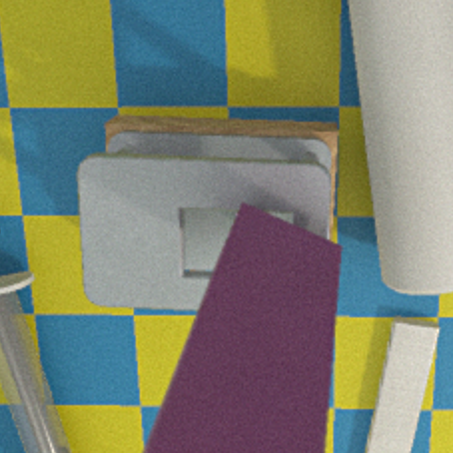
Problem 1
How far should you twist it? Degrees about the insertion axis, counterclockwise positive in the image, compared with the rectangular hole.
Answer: +22
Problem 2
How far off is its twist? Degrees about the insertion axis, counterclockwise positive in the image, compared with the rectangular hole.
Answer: -22
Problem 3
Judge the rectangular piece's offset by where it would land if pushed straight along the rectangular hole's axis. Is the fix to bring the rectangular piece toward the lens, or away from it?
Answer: Away from the lens, 2.7 mm.
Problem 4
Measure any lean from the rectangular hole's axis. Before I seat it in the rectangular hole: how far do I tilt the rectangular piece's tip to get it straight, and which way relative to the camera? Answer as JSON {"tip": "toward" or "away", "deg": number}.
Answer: {"tip": "away", "deg": 6}
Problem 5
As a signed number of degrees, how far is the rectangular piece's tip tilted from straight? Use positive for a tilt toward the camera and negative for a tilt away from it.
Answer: +6°
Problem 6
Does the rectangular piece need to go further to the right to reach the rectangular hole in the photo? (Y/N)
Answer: N
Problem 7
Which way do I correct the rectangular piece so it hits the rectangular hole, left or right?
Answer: left
